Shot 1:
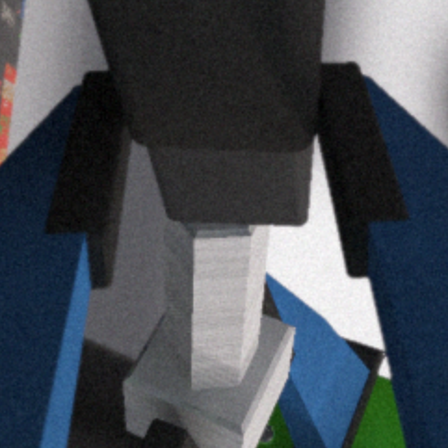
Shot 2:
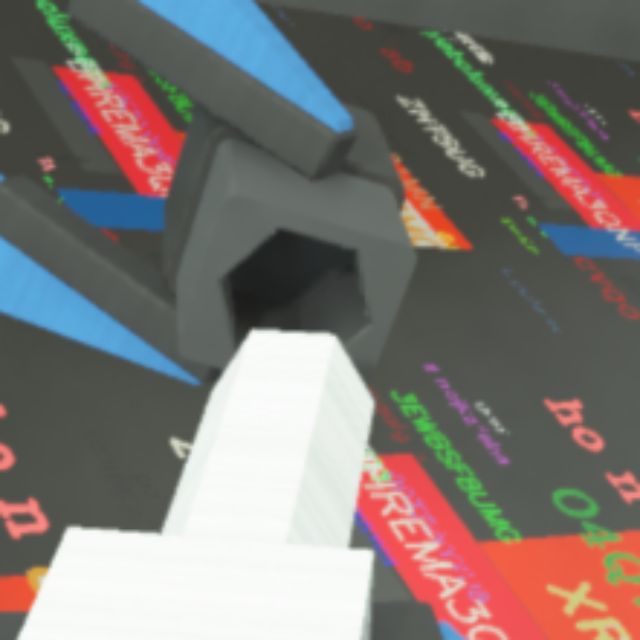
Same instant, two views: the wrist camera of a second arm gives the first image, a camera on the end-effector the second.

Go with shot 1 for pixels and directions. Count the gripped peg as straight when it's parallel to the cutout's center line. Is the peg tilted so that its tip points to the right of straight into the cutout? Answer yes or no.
yes
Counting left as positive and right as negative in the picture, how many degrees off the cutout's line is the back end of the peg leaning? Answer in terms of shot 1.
8.7°
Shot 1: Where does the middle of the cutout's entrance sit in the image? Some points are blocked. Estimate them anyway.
[244, 154]
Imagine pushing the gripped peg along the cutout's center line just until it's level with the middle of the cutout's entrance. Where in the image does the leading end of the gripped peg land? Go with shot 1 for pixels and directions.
[209, 150]
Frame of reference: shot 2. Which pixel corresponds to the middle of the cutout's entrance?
[295, 303]
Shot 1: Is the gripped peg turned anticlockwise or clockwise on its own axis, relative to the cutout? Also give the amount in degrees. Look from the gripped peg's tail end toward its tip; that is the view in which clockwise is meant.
18.3 degrees anticlockwise
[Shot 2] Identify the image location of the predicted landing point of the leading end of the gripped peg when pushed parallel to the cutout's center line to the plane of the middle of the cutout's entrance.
[285, 344]
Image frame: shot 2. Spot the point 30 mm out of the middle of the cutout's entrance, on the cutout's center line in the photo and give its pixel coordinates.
[319, 426]
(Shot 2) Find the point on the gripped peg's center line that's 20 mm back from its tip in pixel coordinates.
[266, 495]
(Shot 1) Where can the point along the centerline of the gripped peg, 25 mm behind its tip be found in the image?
[214, 289]
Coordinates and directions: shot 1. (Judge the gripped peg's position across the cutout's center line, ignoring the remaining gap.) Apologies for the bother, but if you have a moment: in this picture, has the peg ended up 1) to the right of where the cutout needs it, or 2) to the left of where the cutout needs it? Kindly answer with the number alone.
2
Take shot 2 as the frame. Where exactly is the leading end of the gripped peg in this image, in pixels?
[293, 393]
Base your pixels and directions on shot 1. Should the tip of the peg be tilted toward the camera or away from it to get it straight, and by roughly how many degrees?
Toward the camera, 7.6°
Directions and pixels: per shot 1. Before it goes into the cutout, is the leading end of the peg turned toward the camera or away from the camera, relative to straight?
away
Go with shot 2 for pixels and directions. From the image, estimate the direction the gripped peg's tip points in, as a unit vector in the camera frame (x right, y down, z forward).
[0.16, -0.54, 0.82]
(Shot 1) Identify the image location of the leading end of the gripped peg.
[219, 194]
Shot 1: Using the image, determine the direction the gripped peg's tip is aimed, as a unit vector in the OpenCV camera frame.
[0.04, -0.72, -0.69]
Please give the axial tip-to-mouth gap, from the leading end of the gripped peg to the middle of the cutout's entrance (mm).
13
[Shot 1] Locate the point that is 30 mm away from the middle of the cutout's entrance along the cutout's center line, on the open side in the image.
[259, 252]
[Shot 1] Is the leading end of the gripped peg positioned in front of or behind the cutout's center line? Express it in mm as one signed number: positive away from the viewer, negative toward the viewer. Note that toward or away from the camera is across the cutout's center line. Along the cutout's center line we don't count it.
2
